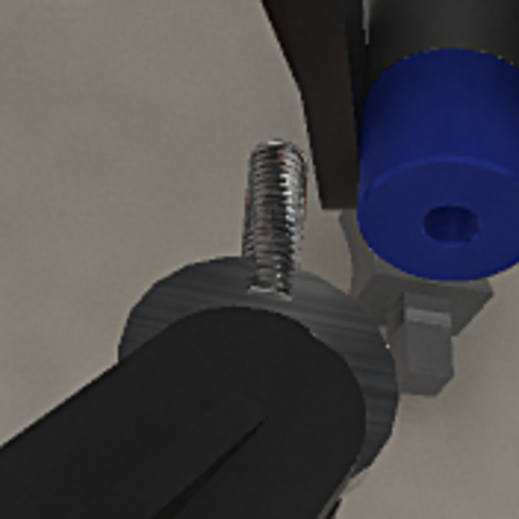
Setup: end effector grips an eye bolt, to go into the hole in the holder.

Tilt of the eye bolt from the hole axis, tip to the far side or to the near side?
far side
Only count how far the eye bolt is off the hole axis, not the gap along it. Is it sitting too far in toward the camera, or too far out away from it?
Too far in toward the camera
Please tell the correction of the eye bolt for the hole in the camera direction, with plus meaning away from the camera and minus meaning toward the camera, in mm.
+7.0 mm
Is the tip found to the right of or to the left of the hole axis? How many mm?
left, 15.2 mm
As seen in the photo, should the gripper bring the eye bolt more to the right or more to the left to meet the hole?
It should bring it more to the right.
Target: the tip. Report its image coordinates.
(279, 160)
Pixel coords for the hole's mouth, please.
(450, 226)
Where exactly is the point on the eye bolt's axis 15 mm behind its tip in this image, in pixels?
(266, 308)
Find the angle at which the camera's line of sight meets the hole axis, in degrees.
52 degrees
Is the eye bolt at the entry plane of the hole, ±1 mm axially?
yes
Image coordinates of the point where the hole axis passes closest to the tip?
(450, 230)
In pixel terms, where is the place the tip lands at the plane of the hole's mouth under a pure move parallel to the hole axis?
(279, 156)
